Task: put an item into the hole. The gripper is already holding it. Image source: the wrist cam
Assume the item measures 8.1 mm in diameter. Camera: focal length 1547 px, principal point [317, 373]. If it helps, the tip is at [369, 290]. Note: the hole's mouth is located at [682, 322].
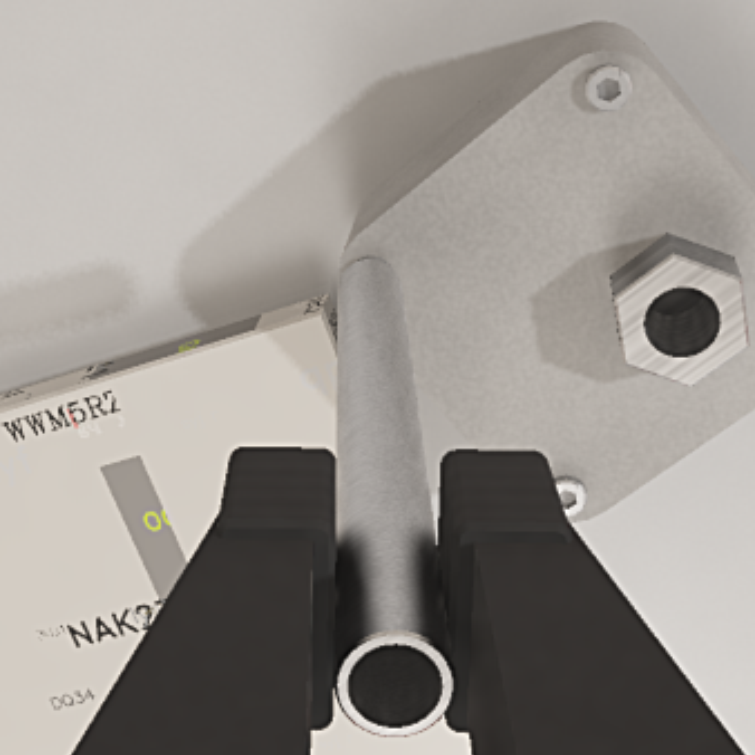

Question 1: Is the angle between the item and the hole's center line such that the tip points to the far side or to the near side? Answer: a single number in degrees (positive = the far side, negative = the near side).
3
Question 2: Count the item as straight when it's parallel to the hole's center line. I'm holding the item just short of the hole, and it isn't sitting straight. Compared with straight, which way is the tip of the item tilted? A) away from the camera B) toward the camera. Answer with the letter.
A
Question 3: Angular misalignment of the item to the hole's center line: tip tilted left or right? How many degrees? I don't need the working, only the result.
Left, 6°
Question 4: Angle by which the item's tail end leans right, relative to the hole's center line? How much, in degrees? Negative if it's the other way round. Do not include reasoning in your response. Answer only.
6
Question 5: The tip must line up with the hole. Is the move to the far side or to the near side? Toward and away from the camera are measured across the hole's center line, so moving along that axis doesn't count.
Far side
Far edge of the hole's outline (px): [680, 357]
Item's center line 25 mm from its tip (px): [373, 352]
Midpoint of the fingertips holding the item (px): [386, 544]
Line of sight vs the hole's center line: 21°
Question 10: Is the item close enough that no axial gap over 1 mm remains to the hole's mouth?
No
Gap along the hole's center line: 3.7 mm
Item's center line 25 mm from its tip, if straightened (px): [348, 365]
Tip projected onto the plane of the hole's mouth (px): [372, 280]
